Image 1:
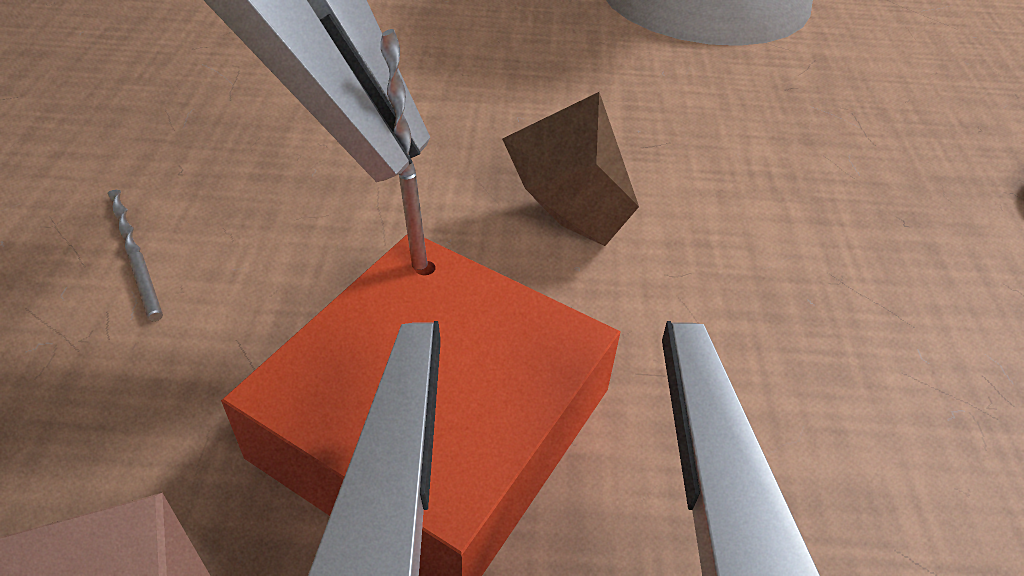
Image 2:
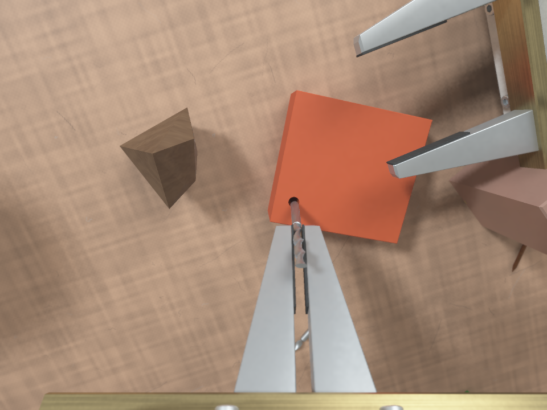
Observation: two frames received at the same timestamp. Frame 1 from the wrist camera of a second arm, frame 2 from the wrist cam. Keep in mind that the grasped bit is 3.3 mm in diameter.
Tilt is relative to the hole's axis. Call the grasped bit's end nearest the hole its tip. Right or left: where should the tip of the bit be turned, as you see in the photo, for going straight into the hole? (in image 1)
left
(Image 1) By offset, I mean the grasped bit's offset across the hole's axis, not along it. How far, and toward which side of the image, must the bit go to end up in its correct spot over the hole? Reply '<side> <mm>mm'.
right 1mm
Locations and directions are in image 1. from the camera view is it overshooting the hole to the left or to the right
to the left
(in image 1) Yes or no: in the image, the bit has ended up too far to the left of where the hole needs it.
Yes
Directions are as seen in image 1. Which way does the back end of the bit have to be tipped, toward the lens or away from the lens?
Toward the lens
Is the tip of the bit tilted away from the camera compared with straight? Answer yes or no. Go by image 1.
no
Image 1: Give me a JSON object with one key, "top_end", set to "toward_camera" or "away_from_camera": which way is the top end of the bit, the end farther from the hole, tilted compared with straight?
{"top_end": "away_from_camera"}
